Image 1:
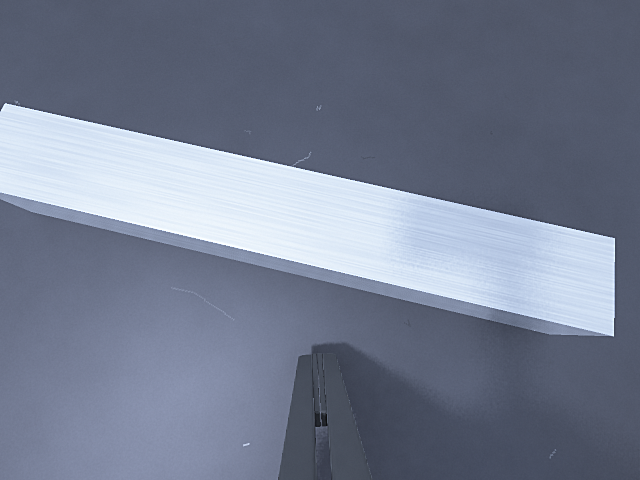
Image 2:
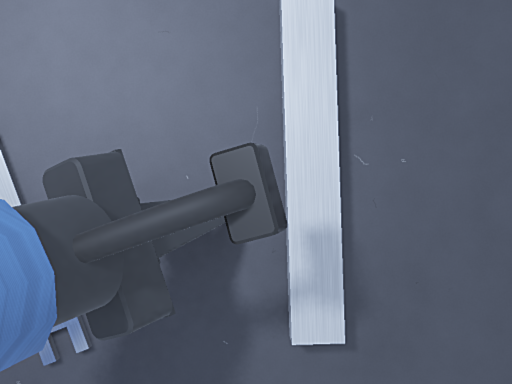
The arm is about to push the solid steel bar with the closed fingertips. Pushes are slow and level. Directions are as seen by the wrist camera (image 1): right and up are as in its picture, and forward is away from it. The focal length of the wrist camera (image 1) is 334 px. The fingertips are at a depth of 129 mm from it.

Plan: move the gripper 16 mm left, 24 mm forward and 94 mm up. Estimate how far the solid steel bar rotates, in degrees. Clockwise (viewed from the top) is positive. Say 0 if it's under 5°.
-23

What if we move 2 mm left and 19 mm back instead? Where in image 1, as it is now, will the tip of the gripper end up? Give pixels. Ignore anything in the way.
[310, 379]

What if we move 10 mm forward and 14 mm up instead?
[316, 315]

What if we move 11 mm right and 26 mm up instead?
[345, 292]

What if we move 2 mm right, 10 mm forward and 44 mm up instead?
[322, 244]
